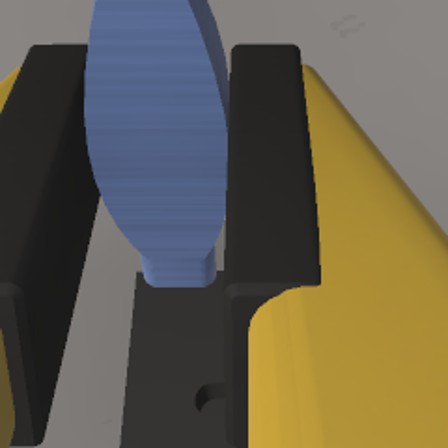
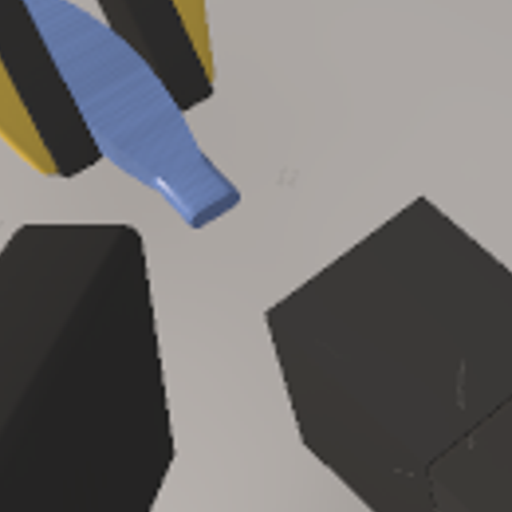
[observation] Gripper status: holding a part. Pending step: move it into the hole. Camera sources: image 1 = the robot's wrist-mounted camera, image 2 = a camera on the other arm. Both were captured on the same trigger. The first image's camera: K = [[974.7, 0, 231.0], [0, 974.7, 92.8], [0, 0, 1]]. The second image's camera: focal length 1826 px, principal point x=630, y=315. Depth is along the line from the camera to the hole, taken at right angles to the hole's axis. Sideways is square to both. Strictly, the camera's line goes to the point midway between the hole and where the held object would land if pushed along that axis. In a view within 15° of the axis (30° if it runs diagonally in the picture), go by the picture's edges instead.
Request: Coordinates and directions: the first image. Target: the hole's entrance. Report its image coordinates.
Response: x=229, y=399
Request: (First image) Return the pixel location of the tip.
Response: x=180, y=274
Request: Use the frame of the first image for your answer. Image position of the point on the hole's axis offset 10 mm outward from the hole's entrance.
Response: x=222, y=369
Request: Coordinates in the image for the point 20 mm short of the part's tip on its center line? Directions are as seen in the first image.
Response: x=167, y=171
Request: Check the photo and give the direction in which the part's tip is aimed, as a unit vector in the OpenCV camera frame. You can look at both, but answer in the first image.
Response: [0.01, 0.60, 0.80]
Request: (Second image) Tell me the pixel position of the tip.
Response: x=215, y=210
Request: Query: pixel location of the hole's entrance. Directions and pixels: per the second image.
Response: x=367, y=302
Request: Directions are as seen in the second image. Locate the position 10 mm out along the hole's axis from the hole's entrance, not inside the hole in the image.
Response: x=313, y=253
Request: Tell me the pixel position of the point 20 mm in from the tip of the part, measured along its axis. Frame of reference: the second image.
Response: x=129, y=116
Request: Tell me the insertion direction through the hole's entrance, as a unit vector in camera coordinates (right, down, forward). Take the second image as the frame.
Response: [0.71, 0.59, -0.39]
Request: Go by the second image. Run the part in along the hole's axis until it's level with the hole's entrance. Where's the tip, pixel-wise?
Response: x=351, y=335
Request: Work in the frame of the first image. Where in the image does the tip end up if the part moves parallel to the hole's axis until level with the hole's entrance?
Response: x=206, y=368
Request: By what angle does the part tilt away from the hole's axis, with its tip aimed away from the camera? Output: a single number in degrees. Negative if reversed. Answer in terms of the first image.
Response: 1
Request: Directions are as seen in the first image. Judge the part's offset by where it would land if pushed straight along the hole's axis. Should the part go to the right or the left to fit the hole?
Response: It should go to the right.
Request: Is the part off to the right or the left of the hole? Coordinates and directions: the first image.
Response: It's off to the left.
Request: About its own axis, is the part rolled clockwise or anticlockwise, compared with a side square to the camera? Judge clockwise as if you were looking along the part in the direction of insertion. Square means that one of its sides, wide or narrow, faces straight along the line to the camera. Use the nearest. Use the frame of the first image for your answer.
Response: clockwise
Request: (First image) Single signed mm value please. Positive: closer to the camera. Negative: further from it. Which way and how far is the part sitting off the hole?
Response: -5
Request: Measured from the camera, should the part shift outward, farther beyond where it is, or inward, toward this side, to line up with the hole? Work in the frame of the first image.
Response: Inward
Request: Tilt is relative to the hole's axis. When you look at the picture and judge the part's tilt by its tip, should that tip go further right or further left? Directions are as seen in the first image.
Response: The tip should go further right.
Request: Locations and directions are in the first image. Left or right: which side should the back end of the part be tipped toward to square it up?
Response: Left
